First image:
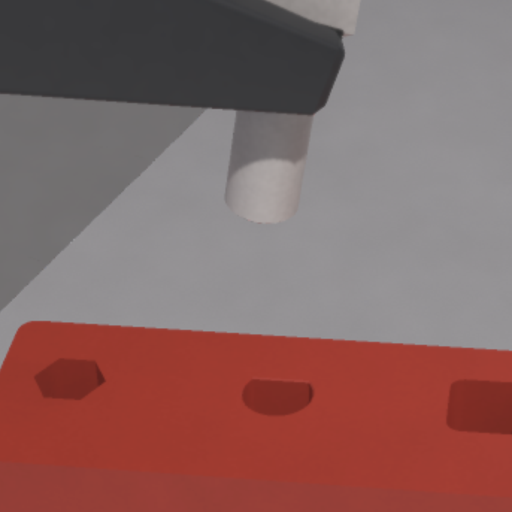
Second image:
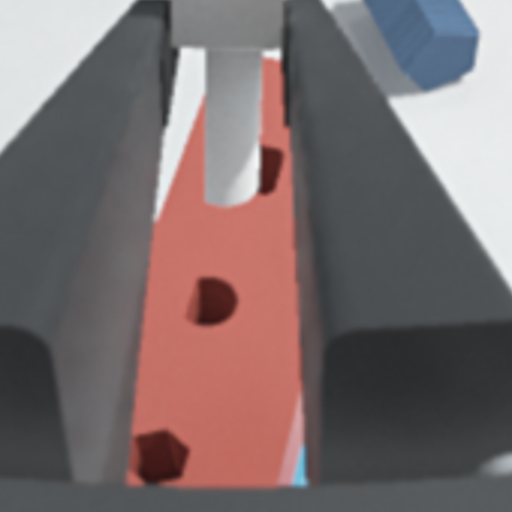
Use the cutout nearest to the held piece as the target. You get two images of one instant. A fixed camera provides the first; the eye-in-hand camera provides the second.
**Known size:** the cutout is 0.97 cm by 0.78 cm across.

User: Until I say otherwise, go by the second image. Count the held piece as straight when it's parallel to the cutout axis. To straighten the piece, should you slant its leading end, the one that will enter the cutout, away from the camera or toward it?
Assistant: away

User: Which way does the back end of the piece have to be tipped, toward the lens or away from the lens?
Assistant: Toward the lens

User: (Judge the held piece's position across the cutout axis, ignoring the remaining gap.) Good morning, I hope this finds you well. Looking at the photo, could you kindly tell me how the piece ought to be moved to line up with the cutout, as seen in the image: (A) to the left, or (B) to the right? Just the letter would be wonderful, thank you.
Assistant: A

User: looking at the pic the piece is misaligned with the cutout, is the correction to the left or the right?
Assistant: to the left

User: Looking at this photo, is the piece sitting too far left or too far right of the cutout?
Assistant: It's sitting too far right.

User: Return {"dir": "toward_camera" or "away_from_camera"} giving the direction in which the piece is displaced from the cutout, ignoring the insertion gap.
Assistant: {"dir": "toward_camera"}

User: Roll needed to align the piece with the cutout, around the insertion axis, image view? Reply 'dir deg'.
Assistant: cw 14

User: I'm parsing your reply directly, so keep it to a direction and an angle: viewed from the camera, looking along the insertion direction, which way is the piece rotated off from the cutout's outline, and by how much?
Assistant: counterclockwise 14°

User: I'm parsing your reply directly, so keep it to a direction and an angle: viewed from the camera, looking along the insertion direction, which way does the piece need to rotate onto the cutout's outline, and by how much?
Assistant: clockwise 14°

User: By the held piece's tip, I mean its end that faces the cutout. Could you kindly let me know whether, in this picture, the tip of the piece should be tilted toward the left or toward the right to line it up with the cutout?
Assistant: The tip should be tilted toward the right.

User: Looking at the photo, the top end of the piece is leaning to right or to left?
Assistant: right
